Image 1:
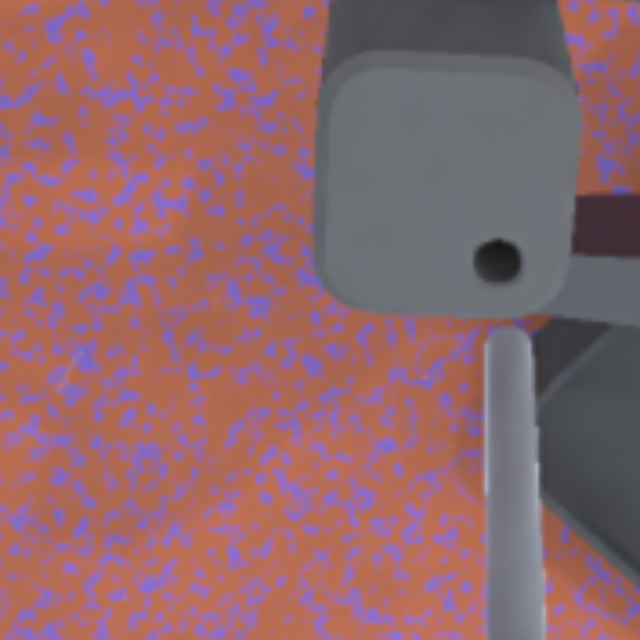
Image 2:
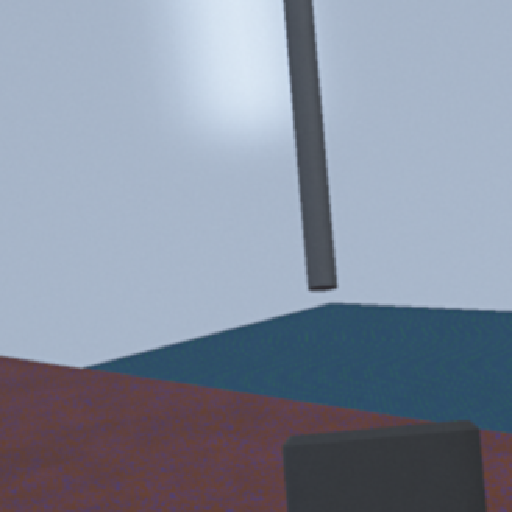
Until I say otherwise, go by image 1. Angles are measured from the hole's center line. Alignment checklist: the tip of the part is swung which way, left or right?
right
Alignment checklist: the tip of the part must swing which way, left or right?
left
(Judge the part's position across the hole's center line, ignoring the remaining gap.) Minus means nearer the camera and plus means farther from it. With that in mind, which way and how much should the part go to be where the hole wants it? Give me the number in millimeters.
+0.8 mm
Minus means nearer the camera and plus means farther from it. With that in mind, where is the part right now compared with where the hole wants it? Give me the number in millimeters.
-0.8 mm
